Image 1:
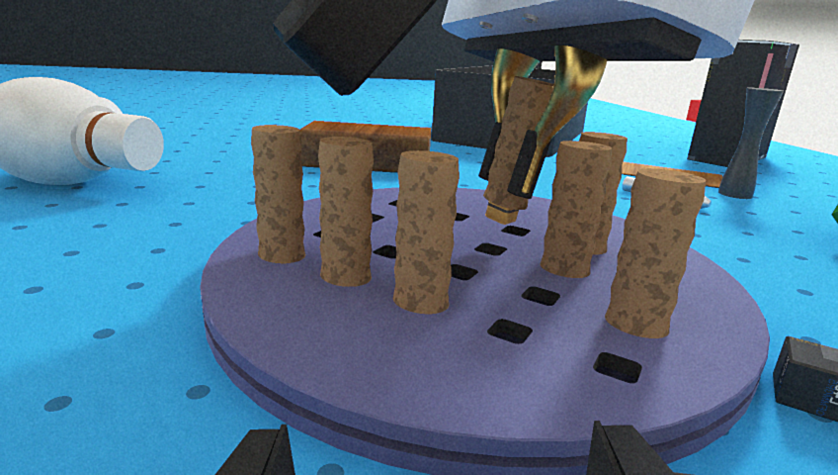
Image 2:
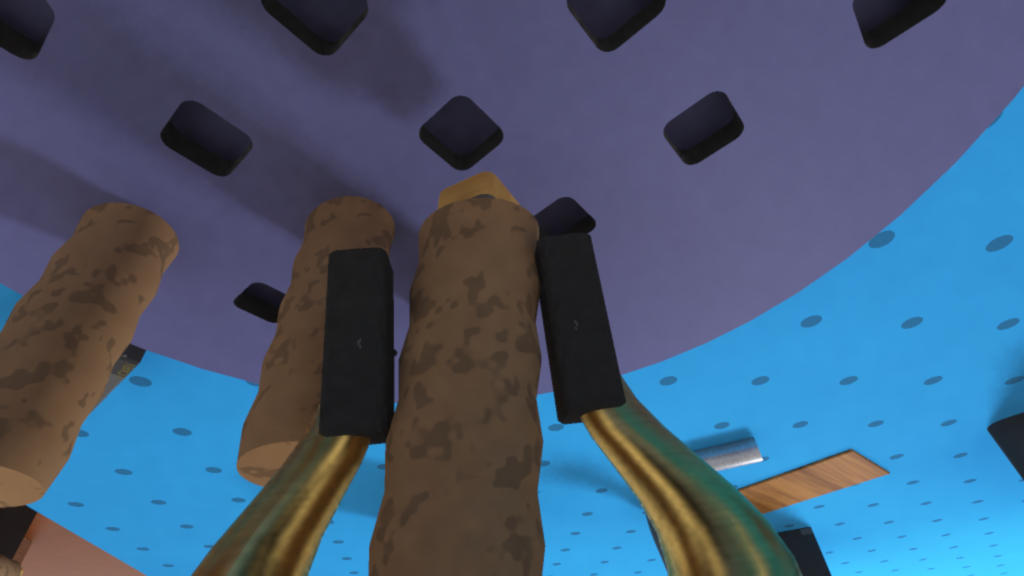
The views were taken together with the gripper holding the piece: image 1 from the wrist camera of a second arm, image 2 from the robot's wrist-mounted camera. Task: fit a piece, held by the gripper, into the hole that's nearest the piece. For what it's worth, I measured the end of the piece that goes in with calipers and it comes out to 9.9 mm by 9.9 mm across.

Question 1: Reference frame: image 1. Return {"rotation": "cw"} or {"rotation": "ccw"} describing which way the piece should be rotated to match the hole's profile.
{"rotation": "ccw"}

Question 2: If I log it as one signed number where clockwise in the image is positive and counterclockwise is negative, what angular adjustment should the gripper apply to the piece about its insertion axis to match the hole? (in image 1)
-10°

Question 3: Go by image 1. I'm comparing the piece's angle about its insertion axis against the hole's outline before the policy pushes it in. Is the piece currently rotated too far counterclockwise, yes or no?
No.

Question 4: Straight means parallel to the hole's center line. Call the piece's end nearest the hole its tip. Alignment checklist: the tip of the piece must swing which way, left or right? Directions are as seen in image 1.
right

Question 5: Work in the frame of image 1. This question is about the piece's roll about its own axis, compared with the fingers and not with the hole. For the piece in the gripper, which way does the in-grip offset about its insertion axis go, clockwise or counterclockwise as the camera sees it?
counterclockwise

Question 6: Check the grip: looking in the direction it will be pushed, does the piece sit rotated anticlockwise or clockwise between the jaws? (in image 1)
It sits rotated anticlockwise between the jaws.

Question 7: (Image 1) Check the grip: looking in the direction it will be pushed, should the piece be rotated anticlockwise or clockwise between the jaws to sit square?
It should be rotated clockwise between the jaws.

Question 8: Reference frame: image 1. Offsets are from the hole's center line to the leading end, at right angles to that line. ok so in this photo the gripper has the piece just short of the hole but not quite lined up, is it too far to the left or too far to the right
too far to the right

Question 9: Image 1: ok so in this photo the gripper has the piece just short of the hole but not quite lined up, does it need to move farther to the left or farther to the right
farther to the left

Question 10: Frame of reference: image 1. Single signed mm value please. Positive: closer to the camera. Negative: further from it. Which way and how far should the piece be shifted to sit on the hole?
4.3

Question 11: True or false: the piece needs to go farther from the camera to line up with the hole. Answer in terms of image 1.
False

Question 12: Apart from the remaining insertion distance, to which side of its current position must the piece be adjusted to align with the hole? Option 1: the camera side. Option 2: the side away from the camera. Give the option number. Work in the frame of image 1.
1
